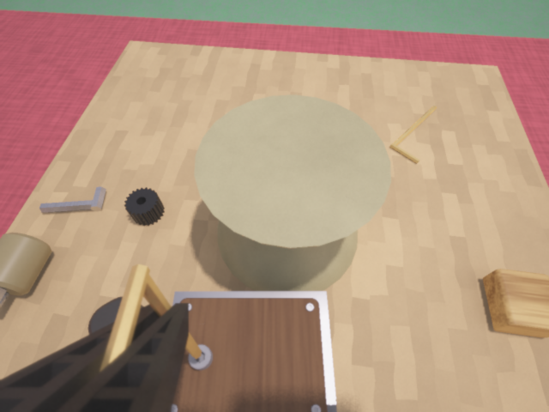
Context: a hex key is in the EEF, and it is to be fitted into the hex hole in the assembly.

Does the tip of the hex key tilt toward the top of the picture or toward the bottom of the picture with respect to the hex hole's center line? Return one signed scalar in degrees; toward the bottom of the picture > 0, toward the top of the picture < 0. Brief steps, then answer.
Tip at (197,353)
50 mm back along its center line: (166,313)
If it were straight, that would be at (163,330)
The difference has a component of 17.6 px toward the top of the picture
At about 3.37 px/mm, that's 17.6 / 3.37 = 5.2 mm
Its rear end leans asin(5.2 / 50) = 6° that way, so its tip points toward the bottom of the picture
Answer: +6

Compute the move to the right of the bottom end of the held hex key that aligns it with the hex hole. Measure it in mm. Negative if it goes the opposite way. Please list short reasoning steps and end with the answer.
Tip at (197,353), hex hole at (199,356)
Gap along the axis ≈ 14.3 mm
Pushed straight in, it lands at (203,357)
Its miss has a component of 3.9 px to the right
Scale that way ≈ 2.08 px/mm
Offset = 3.9 / 2.08 = 1.9 mm
Answer: -1.9
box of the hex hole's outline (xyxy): [194, 350, 204, 362]
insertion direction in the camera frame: [0.00, 0.54, 0.84]
